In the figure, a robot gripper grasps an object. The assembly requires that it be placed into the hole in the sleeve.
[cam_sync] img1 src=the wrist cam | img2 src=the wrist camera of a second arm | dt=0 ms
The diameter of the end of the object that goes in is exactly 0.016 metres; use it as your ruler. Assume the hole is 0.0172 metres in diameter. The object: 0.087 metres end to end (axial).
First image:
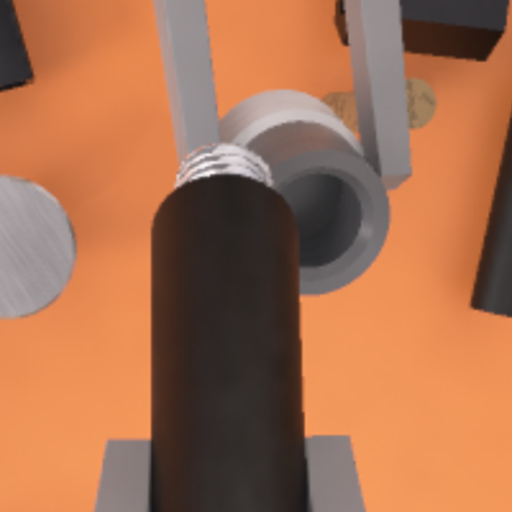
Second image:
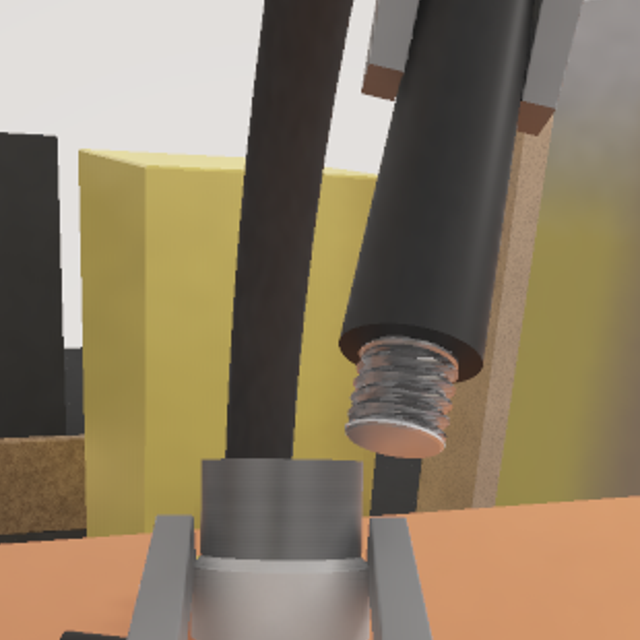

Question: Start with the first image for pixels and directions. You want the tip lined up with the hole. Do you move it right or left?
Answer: Right
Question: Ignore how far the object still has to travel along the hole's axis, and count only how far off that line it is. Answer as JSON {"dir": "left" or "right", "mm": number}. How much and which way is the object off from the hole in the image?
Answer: {"dir": "left", "mm": 17}
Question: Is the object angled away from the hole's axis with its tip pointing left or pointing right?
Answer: Right
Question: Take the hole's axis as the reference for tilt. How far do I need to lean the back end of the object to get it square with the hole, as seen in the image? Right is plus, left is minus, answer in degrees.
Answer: 11.2°
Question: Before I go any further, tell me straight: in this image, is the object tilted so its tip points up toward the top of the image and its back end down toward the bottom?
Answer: Yes
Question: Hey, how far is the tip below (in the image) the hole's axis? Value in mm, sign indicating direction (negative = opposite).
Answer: -10
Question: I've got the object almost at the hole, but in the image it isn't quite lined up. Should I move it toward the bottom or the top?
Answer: bottom
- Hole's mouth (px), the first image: (316, 225)
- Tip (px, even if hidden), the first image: (223, 182)
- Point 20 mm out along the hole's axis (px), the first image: (350, 274)
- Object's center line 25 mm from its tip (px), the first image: (225, 280)
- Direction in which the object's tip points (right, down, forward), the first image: [-0.03, -0.75, 0.67]
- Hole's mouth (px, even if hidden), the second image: (282, 461)
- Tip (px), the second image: (393, 442)
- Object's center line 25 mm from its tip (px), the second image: (421, 292)
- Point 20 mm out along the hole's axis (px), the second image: (283, 336)
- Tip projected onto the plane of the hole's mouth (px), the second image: (393, 460)
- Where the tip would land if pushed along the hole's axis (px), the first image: (220, 176)
